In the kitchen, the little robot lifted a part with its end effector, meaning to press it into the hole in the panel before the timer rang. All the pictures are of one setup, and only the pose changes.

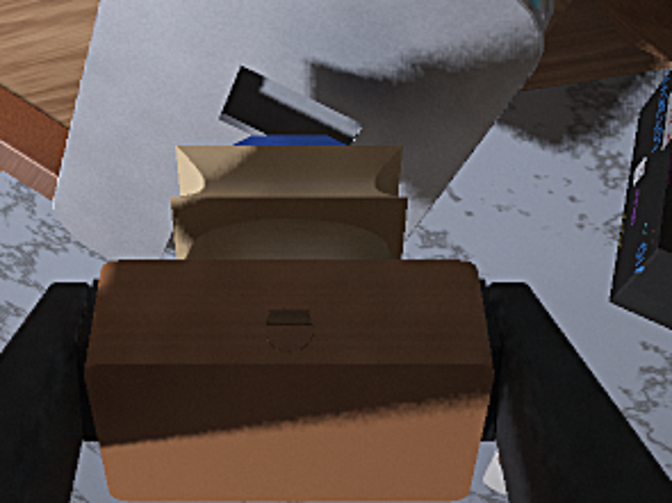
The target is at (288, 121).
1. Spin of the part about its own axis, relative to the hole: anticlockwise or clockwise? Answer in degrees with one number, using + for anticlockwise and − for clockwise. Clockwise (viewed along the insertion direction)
17
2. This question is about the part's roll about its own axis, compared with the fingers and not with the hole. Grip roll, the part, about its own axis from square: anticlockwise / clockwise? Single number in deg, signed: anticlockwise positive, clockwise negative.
0
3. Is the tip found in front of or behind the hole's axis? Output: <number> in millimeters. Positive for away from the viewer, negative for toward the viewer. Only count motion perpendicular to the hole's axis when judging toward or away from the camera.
-6.0
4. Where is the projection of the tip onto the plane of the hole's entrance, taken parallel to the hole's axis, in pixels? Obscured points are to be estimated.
(308, 110)

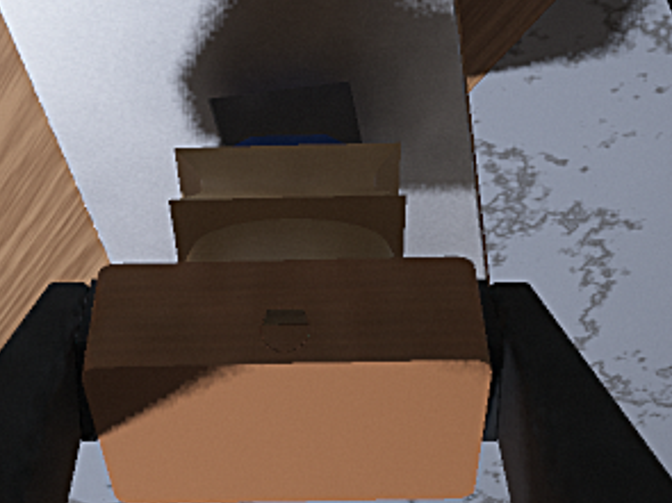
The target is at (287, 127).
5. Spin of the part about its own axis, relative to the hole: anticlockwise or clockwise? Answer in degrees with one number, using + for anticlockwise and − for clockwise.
-8
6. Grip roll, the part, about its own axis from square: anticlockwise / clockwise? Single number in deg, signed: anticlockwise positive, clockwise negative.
2
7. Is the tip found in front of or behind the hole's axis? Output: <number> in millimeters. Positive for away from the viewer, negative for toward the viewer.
5.2
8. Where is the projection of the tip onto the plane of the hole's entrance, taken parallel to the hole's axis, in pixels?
(290, 147)

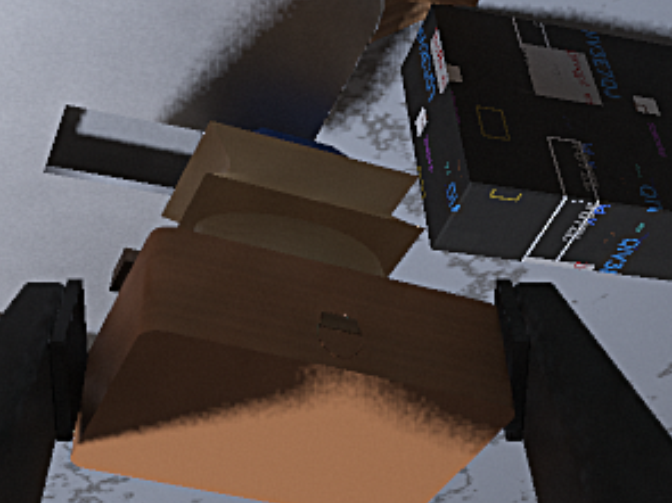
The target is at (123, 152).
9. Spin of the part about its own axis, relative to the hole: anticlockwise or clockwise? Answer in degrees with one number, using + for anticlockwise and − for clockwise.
-2
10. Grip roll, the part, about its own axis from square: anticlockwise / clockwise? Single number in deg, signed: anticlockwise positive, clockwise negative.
-22
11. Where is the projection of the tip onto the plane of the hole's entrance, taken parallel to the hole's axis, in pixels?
(287, 151)

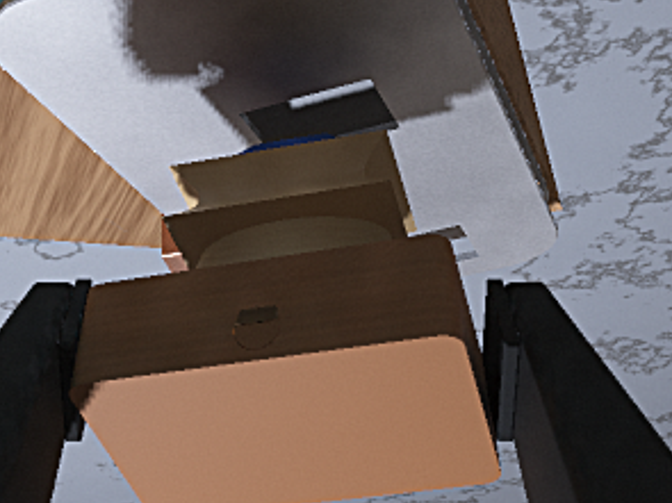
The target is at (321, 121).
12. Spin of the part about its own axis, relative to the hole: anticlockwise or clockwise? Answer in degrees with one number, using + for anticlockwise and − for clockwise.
-6
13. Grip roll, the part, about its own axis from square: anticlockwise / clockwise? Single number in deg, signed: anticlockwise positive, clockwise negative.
15
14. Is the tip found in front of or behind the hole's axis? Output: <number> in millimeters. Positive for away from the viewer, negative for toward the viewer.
0.2
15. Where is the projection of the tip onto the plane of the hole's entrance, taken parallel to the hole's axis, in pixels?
(293, 124)

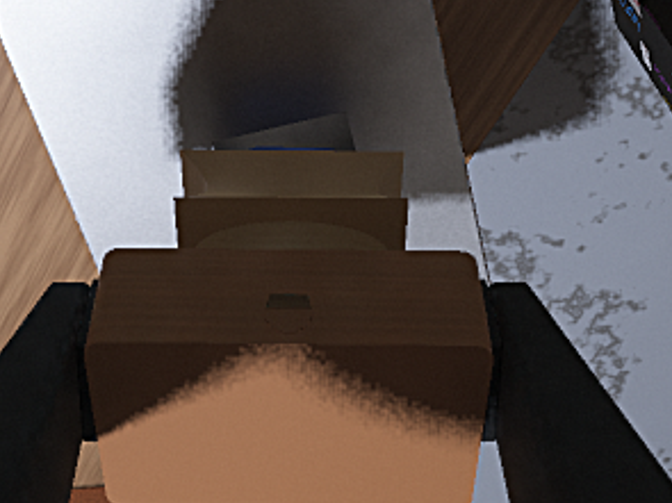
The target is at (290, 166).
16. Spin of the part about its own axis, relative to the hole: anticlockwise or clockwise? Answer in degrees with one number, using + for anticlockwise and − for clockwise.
-13
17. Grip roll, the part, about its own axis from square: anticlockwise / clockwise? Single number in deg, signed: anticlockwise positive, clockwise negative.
0
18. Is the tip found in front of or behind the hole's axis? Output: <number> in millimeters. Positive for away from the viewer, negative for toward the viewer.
-3.3
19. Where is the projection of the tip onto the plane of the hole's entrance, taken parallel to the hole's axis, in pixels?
(291, 152)
